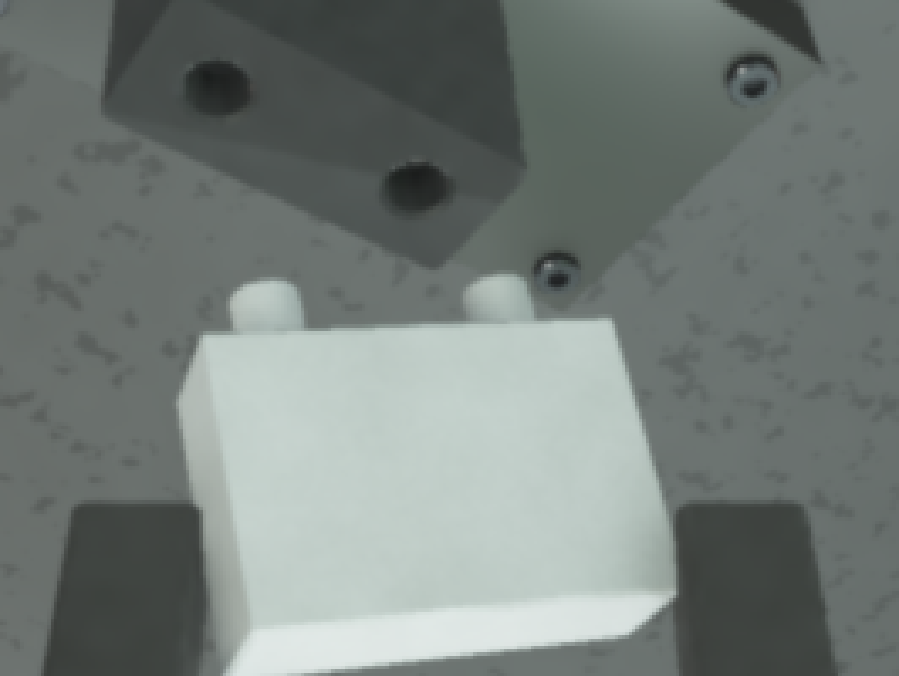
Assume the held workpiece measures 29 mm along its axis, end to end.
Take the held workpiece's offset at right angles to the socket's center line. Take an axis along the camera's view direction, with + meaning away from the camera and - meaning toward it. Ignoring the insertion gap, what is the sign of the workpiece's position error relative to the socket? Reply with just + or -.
+

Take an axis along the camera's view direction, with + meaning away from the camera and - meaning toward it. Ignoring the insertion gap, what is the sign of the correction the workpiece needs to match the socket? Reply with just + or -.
-

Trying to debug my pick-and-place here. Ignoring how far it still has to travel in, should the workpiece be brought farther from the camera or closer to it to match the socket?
Closer

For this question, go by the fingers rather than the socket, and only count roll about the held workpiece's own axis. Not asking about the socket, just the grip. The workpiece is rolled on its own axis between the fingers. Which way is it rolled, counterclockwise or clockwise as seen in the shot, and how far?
Clockwise, 18.1°

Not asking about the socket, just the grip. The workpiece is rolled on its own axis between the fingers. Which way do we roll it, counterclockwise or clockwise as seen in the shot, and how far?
Counterclockwise, 18.1°

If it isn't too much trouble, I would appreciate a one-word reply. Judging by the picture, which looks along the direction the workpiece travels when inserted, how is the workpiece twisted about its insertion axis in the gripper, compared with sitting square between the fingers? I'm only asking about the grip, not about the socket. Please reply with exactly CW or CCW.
CW

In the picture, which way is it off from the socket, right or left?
right

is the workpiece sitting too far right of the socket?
yes

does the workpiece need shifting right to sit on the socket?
no

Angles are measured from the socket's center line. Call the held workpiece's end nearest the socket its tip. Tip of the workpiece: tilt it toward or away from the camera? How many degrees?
Away, 16.8°

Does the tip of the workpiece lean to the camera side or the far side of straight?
It leans to the camera side, by 16.8°.

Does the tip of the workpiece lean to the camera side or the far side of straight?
It leans to the camera side, by 16.8°.

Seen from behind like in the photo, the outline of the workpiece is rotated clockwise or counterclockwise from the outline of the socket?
counterclockwise

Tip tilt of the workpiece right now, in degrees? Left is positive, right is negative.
+8.9°
